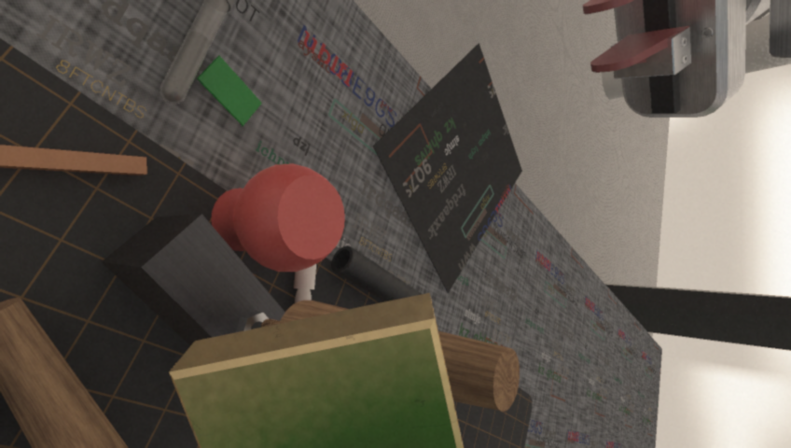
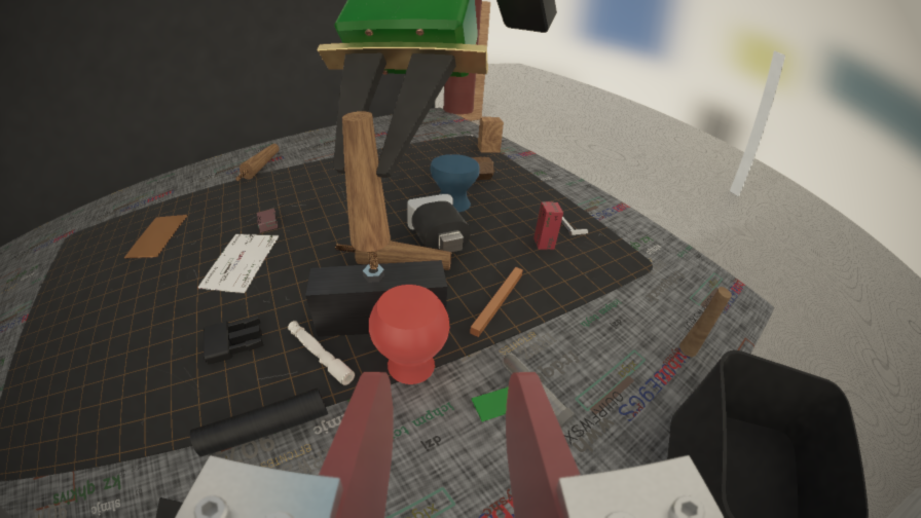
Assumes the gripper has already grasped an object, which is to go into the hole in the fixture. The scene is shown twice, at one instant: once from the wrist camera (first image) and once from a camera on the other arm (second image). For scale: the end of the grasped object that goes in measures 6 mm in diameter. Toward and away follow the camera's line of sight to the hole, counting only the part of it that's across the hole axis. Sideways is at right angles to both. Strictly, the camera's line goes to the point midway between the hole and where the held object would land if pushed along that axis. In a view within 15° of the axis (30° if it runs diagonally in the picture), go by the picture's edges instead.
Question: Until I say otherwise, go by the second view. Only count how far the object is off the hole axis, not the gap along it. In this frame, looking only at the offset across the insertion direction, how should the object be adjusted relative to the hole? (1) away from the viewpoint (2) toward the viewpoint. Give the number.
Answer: 1
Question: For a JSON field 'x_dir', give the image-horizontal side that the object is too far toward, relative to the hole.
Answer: right
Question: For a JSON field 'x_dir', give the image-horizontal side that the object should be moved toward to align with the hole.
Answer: left
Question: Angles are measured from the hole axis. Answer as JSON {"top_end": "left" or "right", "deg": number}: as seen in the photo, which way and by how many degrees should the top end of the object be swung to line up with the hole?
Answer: {"top_end": "right", "deg": 2}
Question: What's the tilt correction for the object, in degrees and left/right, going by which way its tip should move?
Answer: 2° left
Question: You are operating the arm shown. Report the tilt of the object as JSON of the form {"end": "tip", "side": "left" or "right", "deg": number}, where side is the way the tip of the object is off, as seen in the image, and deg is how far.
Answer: {"end": "tip", "side": "right", "deg": 2}
